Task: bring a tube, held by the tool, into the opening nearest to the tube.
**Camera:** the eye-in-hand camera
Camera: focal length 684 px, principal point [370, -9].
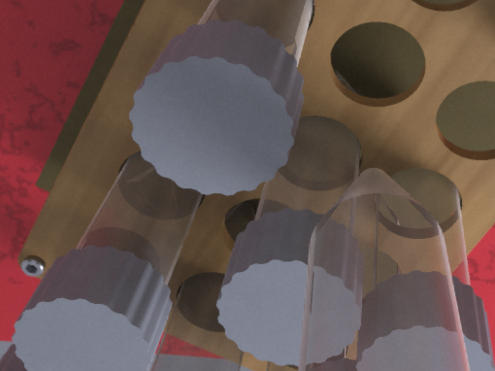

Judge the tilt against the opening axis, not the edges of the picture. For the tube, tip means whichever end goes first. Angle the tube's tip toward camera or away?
toward
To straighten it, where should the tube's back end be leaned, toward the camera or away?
It should be leaned away from the camera.
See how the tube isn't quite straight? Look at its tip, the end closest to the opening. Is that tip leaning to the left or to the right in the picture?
Left
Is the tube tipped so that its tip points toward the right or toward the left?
Its tip points toward the left.
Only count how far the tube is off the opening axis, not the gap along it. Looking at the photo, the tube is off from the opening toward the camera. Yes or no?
No
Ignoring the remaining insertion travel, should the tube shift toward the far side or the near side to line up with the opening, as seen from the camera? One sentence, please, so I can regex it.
It should shift toward the near side.
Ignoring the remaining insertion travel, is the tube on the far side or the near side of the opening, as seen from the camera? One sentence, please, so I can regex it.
It is on the far side.
